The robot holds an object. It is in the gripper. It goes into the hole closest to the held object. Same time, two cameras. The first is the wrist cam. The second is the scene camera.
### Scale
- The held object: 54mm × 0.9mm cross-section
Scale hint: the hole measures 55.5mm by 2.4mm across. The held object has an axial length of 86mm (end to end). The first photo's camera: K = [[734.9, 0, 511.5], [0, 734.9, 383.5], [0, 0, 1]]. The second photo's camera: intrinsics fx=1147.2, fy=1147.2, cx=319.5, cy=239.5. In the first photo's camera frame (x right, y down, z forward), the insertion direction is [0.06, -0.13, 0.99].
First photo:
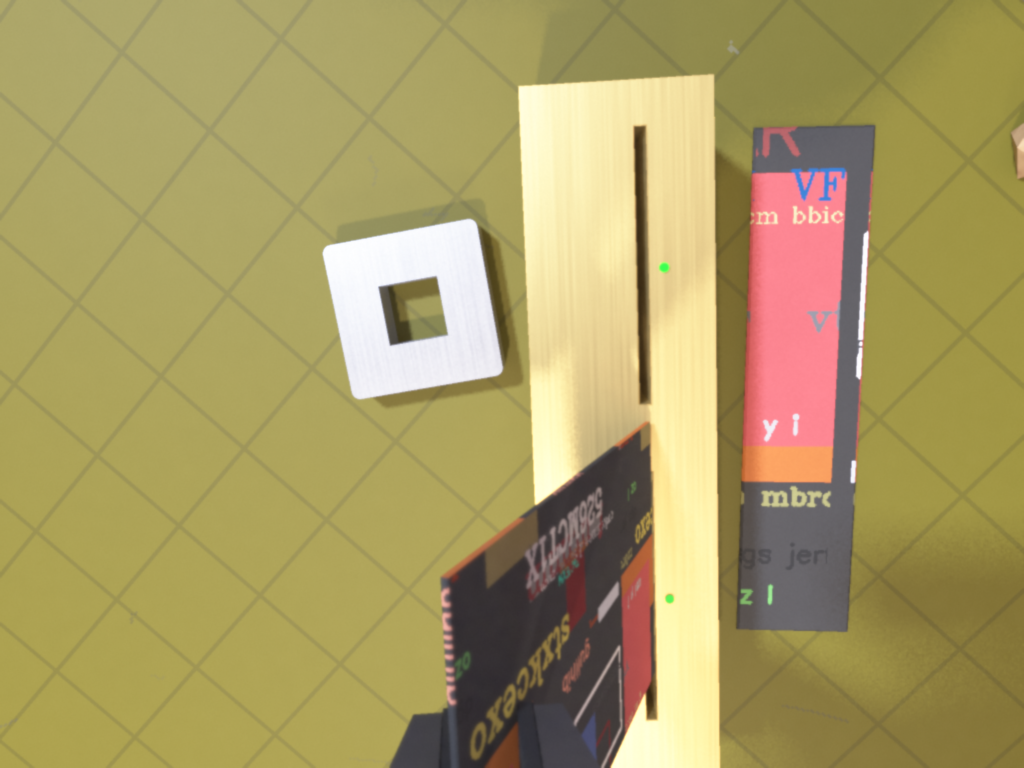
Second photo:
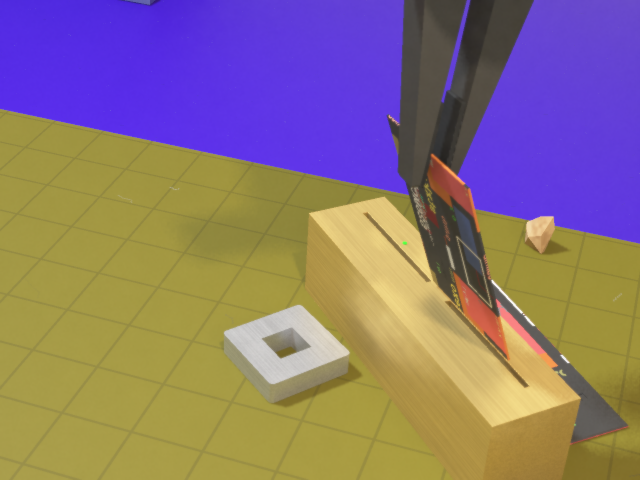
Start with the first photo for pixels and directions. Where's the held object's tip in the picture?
x=650, y=549
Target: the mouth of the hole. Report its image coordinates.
x=649, y=598
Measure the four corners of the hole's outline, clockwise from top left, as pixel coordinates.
x=641, y=472, x=652, y=472, x=657, y=720, x=646, y=720
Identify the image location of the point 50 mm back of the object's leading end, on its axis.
x=572, y=663
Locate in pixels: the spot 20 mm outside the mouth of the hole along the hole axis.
x=662, y=643
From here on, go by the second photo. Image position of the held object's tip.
x=470, y=318
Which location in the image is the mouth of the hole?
x=485, y=341
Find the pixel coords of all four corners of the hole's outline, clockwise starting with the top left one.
x=445, y=301, x=450, y=300, x=529, y=385, x=524, y=387
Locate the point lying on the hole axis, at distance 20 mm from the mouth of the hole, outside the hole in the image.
x=492, y=299
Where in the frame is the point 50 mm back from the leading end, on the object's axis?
x=445, y=225
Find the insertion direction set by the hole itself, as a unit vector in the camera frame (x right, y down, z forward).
[-0.05, 0.83, 0.56]
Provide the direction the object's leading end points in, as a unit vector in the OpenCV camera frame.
[0.26, 0.71, 0.66]
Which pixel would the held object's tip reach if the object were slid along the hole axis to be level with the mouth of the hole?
x=469, y=323
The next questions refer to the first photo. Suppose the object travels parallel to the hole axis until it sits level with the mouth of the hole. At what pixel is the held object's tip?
x=649, y=545
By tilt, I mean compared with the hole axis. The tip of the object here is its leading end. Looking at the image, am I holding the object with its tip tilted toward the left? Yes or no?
No
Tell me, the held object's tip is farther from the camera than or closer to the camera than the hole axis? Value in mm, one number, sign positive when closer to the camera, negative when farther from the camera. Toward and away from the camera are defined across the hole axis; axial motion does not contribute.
11.4
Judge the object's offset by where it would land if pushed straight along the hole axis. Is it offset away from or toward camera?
Toward
